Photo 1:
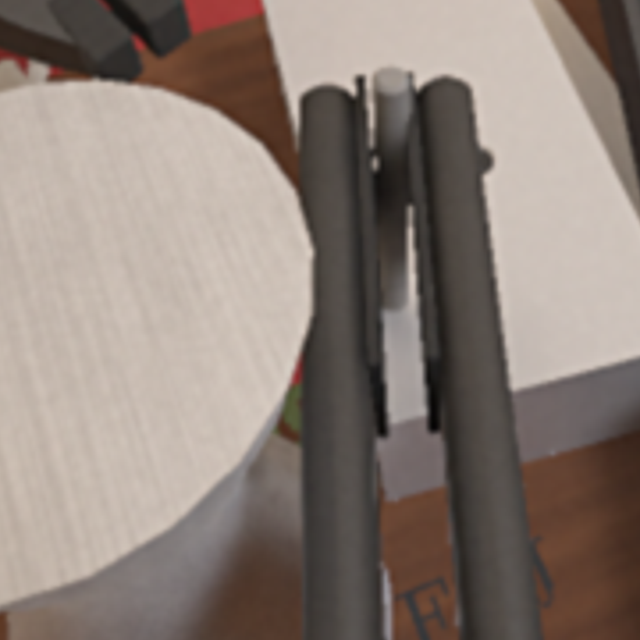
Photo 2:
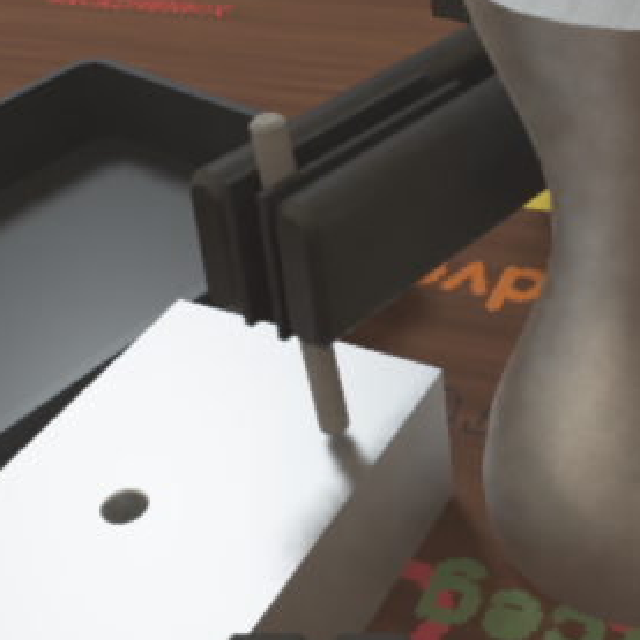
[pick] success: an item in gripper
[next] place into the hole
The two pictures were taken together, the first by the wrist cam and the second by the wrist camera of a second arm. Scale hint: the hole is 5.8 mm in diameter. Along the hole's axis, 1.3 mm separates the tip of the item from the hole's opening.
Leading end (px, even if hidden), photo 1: [393, 301]
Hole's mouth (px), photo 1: [475, 160]
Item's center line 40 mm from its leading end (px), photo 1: [391, 114]
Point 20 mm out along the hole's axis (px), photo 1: [474, 73]
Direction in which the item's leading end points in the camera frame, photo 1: [-0.01, 0.67, 0.75]
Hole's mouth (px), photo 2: [124, 506]
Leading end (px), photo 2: [335, 427]
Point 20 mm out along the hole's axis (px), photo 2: [88, 387]
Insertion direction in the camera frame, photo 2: [0.10, 0.82, 0.56]
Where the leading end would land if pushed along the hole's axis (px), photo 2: [336, 435]
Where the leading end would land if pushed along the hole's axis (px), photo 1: [394, 305]

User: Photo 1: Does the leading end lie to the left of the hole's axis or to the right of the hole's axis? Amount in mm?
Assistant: Left, 13.5 mm

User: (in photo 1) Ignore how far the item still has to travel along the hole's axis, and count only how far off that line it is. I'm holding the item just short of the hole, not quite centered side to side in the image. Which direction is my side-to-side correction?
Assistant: Rightward.

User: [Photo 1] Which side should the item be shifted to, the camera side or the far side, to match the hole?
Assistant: The far side, 25.5 mm.

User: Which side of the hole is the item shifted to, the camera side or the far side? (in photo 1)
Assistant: The camera side, 25.5 mm.

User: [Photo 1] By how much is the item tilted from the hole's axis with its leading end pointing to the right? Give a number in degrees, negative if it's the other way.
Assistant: -3

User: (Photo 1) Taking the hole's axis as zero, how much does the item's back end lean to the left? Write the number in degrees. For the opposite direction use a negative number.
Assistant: -3

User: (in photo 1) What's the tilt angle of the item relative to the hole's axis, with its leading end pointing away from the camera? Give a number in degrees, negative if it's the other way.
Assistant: 0

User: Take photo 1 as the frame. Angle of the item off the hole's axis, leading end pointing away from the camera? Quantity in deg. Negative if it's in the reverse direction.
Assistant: 0

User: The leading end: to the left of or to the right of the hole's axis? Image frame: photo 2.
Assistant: Right

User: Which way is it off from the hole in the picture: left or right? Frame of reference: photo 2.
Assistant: Right
